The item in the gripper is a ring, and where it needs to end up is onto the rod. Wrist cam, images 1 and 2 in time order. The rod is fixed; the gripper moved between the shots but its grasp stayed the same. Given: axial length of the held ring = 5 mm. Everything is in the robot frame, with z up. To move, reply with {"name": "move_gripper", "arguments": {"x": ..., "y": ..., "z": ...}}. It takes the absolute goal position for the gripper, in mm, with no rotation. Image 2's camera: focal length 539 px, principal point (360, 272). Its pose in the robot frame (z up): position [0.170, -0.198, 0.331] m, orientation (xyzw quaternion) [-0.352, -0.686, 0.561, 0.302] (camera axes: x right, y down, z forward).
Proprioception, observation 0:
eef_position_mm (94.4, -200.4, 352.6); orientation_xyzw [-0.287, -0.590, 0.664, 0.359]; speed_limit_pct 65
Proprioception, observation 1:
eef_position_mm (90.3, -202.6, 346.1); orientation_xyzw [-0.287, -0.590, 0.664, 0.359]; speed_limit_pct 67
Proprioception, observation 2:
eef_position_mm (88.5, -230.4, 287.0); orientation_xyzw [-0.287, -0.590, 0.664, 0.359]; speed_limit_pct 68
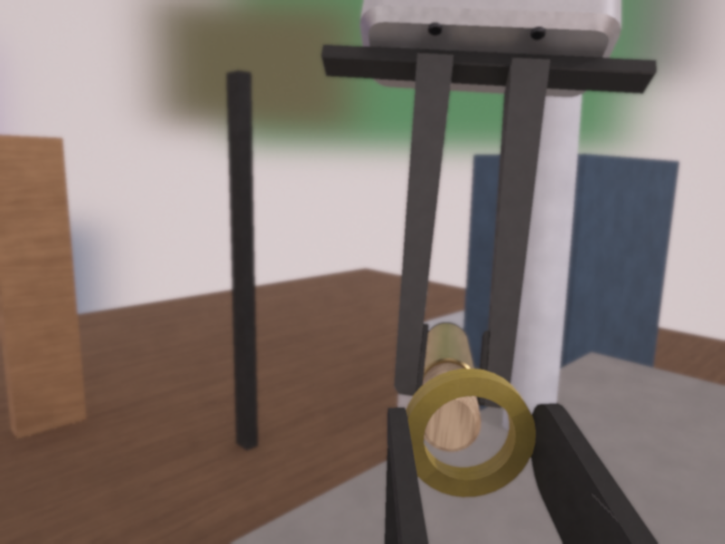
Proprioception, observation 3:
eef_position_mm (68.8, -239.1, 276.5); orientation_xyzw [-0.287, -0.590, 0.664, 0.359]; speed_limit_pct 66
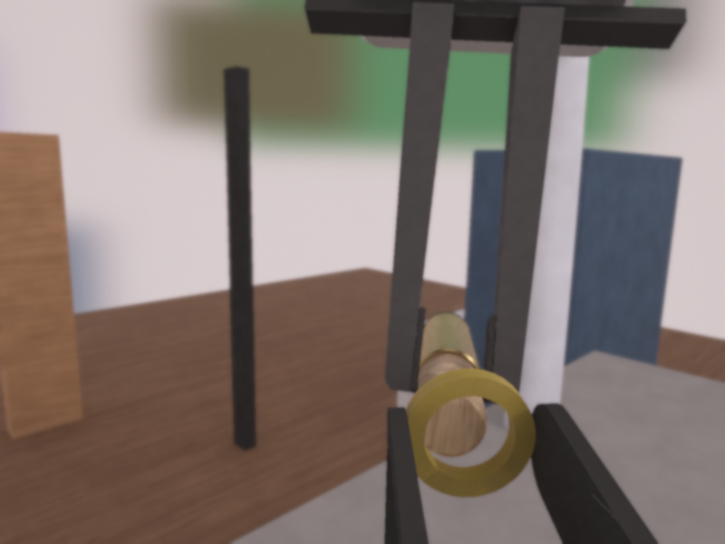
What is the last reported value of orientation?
[-0.287, -0.590, 0.664, 0.359]

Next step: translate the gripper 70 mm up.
{"name": "move_gripper", "arguments": {"x": 68.8, "y": -239.1, "z": 346.5}}

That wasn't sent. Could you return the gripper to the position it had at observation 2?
{"name": "move_gripper", "arguments": {"x": 88.5, "y": -230.4, "z": 287.0}}

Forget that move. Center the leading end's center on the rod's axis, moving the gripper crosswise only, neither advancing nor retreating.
{"name": "move_gripper", "arguments": {"x": 70.3, "y": -242.0, "z": 275.9}}
